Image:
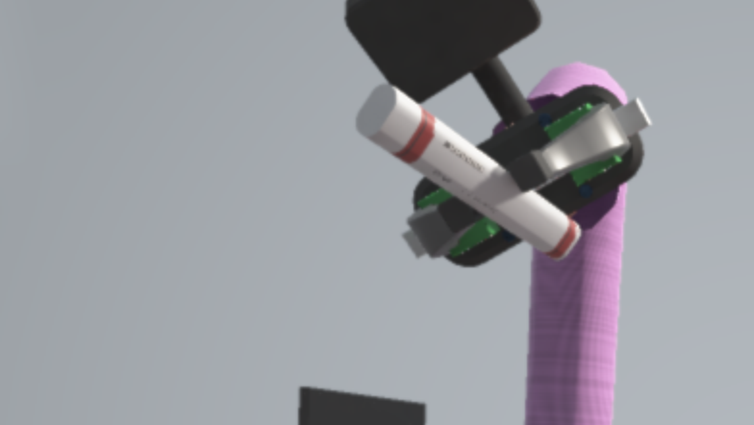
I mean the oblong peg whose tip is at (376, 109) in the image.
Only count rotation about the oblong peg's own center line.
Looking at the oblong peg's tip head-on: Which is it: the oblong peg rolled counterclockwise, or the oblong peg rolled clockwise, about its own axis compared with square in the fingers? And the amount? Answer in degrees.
23 degrees counterclockwise
